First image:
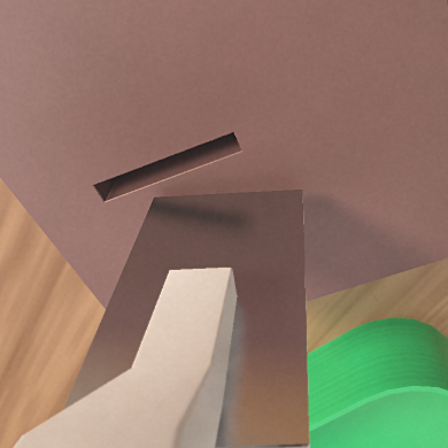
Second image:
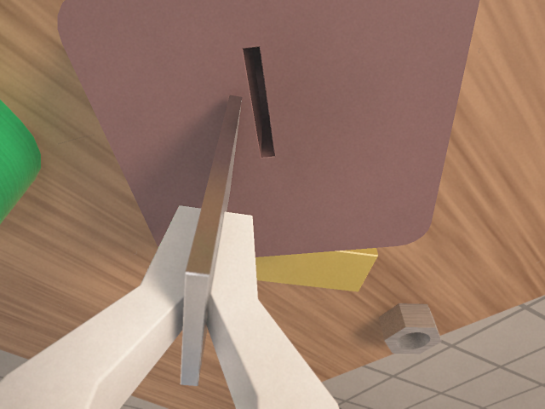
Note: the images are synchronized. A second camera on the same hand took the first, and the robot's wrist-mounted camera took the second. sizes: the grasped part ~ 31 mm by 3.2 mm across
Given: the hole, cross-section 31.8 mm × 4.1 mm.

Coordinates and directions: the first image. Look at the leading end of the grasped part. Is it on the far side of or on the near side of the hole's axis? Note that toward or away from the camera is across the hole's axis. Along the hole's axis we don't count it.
Far side
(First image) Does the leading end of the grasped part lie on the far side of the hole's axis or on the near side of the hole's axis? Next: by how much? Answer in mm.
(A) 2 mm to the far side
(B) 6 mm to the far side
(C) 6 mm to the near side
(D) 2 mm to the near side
A
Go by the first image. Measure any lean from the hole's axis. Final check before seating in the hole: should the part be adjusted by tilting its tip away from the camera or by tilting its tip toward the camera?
It should be adjusted by tilting its tip 2° away from the camera.
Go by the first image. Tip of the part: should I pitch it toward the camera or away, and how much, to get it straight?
Away, 2°
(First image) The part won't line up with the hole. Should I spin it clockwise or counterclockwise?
Spin it 17° counterclockwise.
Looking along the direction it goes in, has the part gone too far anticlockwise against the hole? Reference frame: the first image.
No
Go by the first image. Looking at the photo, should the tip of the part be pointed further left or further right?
It should be pointed further left.
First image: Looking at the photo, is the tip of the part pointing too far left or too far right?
It's pointing too far right.
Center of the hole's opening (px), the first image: (166, 168)
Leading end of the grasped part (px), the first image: (229, 199)
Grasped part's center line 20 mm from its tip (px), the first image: (218, 255)
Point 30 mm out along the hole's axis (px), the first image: (138, 251)
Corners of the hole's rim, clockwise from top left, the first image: (93, 185), (233, 132), (242, 150), (104, 201)
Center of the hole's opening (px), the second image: (260, 108)
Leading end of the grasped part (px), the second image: (229, 147)
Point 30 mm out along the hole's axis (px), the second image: (256, 175)
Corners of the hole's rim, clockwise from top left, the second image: (242, 49), (259, 47), (274, 156), (260, 158)
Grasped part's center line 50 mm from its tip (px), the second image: (202, 288)
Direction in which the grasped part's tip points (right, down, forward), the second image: [0.00, -0.62, 0.78]
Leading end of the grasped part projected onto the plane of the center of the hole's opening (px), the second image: (230, 142)
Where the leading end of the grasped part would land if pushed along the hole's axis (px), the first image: (229, 193)
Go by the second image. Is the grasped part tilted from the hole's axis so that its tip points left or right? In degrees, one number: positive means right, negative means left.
+1
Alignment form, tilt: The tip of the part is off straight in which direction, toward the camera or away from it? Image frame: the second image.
The tip is off straight by 3° away from the camera.
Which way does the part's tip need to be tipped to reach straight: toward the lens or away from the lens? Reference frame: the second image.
Toward the lens, by 3°.
